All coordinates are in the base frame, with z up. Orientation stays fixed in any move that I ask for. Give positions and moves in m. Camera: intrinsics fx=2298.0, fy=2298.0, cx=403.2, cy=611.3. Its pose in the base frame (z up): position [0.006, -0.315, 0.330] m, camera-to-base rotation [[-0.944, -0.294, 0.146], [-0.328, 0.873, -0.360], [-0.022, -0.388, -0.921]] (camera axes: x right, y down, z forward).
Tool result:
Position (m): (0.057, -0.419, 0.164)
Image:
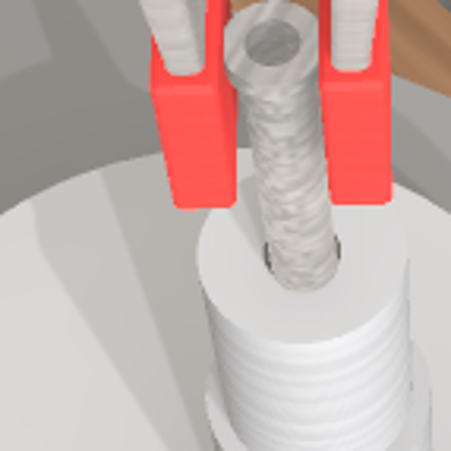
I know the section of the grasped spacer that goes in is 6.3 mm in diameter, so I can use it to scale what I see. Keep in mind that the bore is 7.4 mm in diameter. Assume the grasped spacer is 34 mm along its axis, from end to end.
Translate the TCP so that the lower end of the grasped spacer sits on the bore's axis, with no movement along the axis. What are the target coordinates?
(0.058, -0.421, 0.164)
